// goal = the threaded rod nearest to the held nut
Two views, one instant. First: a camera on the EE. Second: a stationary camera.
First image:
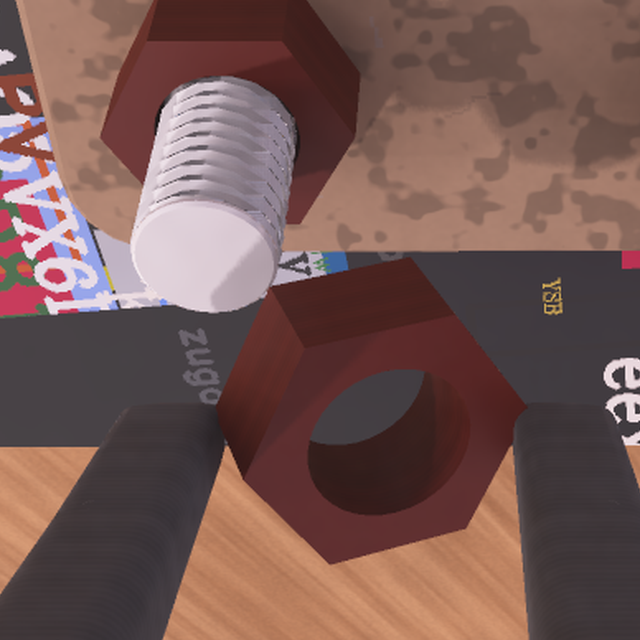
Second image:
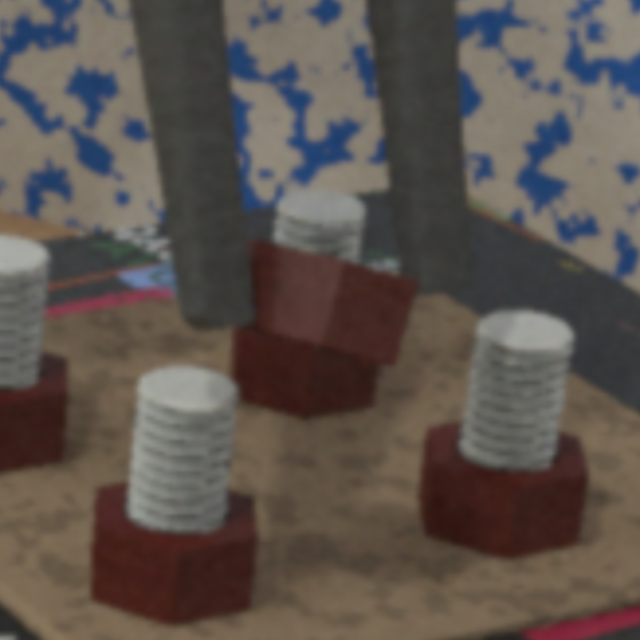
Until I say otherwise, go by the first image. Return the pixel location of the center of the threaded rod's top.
(204,261)

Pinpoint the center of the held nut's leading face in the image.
(350,376)

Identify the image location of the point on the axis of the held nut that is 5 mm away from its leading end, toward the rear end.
(373,415)

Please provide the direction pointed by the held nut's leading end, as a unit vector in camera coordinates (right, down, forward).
[-0.35, -0.49, 0.80]

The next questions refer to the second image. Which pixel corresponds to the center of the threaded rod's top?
(189,385)

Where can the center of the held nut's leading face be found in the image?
(308,345)

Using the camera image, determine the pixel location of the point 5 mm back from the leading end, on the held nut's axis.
(322,295)

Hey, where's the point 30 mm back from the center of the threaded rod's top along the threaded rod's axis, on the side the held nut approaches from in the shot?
(218,92)

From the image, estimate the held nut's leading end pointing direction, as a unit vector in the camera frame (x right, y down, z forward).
[-0.25, 0.96, 0.14]

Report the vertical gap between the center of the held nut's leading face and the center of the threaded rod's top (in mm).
5.1 mm

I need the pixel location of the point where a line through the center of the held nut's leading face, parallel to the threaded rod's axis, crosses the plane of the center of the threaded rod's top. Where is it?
(302,393)

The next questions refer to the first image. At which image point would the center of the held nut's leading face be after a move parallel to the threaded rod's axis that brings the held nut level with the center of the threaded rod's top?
(353,324)

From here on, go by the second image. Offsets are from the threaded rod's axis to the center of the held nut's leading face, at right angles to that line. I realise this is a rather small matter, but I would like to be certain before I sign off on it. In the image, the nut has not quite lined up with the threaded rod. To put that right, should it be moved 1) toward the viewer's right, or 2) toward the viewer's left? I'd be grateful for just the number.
2

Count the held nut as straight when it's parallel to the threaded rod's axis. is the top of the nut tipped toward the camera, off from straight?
no

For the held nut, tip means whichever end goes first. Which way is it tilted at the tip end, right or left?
left

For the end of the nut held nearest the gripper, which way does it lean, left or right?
right

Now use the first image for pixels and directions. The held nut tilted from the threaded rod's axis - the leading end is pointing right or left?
Left

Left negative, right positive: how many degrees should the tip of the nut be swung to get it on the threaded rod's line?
17.7°

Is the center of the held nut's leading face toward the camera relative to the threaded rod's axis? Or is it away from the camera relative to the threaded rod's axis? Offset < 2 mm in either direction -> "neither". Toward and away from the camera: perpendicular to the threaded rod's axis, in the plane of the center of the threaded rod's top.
Away
